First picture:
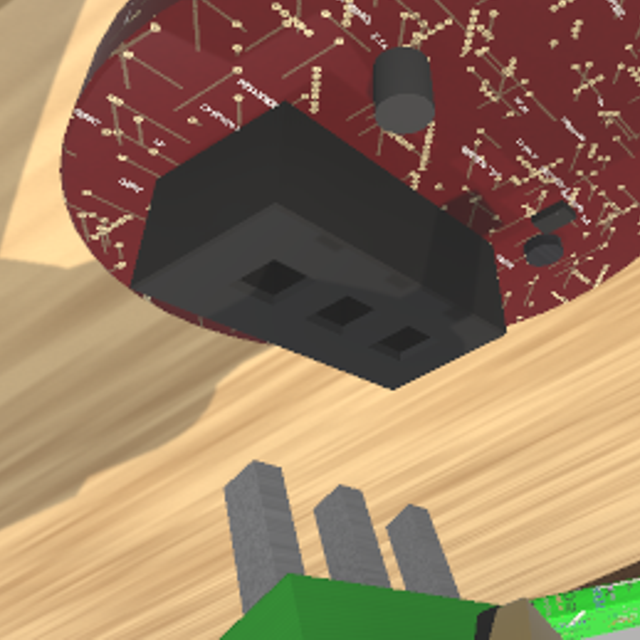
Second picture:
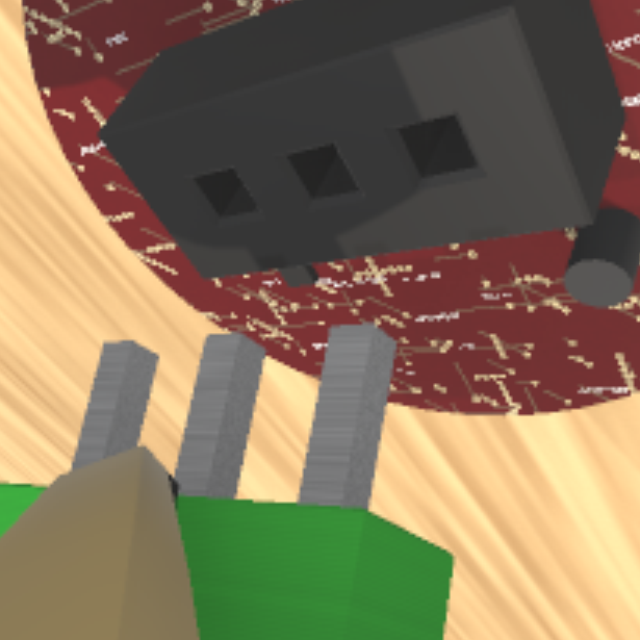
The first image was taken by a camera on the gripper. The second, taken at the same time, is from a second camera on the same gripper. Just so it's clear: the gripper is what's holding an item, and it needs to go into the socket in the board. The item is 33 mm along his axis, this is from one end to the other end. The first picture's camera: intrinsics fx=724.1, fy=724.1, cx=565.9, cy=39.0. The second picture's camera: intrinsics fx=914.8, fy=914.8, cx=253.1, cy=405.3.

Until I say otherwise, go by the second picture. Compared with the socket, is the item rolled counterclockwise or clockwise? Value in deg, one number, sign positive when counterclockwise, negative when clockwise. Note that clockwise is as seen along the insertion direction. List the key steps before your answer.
Across its leading end, its midline runs from (117, 349) to (385, 333)
Matched to the socket, that would run from (121, 351) to (382, 330)
So it's rolled about 2° clockwise
=> -2

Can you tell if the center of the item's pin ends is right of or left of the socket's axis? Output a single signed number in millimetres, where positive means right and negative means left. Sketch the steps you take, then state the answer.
Leading end at (236, 342), socket at (320, 177)
Gap along the axis ≈ 21.0 mm
Pushed straight in, it lands at (327, 176)
Its miss has a component of 5.6 px right
Scale that way ≈ 10.73 px/mm
Offset = 5.6 / 10.73 = 0.5 mm
=> 0.5

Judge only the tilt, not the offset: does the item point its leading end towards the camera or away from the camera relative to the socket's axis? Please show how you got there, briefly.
If it were straight, the item would be seen about 57° from end-on
It's seen about 71° from end-on
Its rear end leans 71 - 57 = 14° away from the camera, so its leading end points towards the camera
=> towards

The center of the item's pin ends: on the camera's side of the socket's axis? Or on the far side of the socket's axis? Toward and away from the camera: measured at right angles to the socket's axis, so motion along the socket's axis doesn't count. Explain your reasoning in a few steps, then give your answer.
The second picture: leading end at (236, 342), socket at (320, 177)
The first picture: leading end at (337, 499), socket at (344, 316)
Let g be the gap along the axis, d the offset away from the second picture's camera, and s the offset to the right in the second picture
s ≈ 0.5 mm
In the second picture it looks 14.6 mm out along the axis: 0.72 g + 0.7 d = 14.6
In the first picture it looks -0.5 mm across the axis (right is positive): 0.99 d + 0.16 s = -0.5
Solving: g = 20.8 mm, d = -0.6 mm
=> camera's side
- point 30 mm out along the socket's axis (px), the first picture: (342, 603)
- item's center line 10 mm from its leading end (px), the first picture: (364, 596)
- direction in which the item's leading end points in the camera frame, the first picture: [-0.49, -0.45, 0.75]
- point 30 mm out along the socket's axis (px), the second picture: (181, 428)
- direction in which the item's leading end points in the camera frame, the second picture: [0.20, -0.94, 0.27]
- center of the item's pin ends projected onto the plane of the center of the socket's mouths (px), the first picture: (340, 314)

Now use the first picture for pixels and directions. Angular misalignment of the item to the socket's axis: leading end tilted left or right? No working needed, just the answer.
left
